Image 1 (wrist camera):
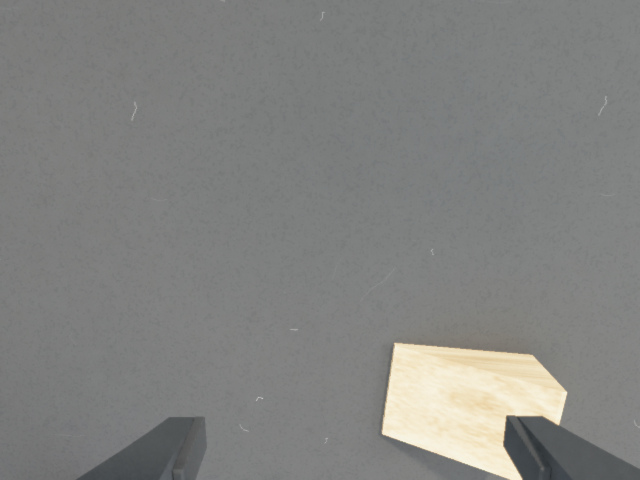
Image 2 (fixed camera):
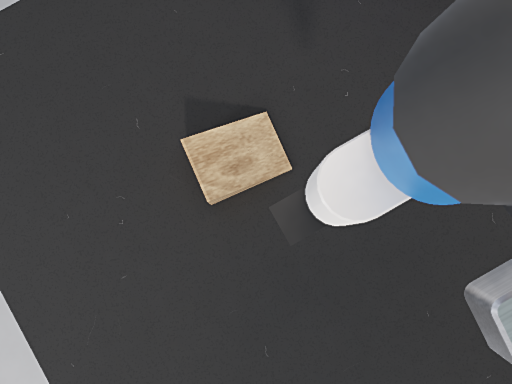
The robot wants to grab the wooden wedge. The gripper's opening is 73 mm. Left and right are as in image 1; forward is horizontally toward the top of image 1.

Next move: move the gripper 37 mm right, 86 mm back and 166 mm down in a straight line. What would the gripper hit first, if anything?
The wooden wedge
